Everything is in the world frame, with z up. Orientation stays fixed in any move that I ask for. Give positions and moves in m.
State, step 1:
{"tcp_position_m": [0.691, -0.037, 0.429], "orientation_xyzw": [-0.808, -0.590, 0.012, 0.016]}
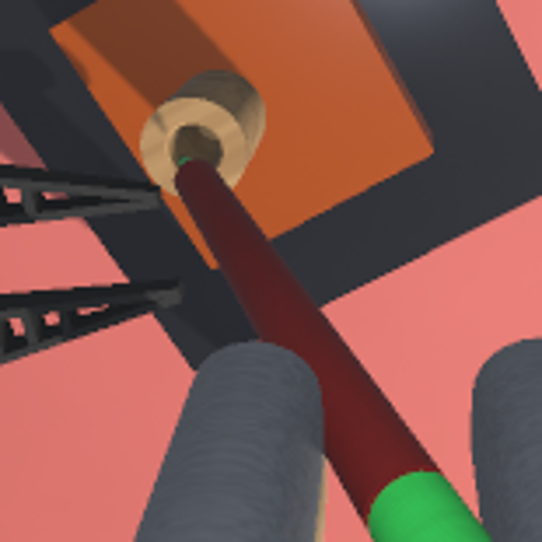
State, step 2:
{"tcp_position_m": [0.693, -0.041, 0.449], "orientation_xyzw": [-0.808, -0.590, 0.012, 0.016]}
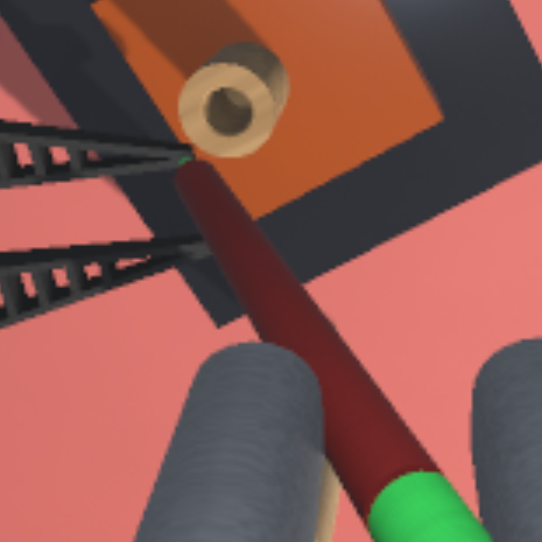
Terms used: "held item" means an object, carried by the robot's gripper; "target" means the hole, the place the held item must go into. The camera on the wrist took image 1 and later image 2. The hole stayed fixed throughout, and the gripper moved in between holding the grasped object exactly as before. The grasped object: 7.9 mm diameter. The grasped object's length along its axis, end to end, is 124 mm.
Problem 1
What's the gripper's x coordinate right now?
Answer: 0.693 m
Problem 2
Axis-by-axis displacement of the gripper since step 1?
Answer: [0.002, -0.004, 0.020]
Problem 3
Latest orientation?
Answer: [-0.808, -0.590, 0.012, 0.016]
